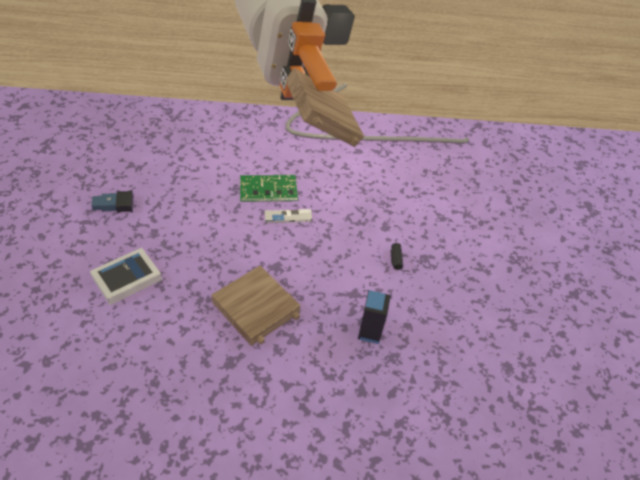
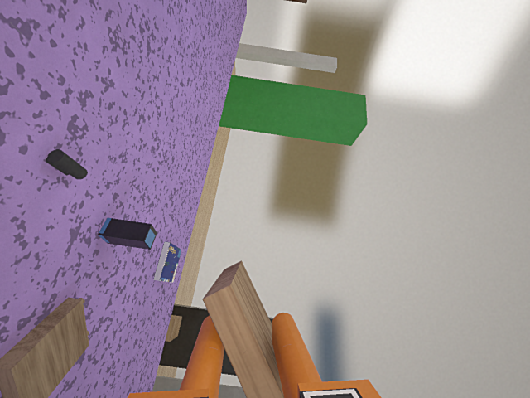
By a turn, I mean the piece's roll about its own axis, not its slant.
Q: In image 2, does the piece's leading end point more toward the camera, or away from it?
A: away

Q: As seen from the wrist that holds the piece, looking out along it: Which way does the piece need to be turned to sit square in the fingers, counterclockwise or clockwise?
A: clockwise

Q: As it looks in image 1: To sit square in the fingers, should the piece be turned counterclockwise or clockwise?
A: counterclockwise
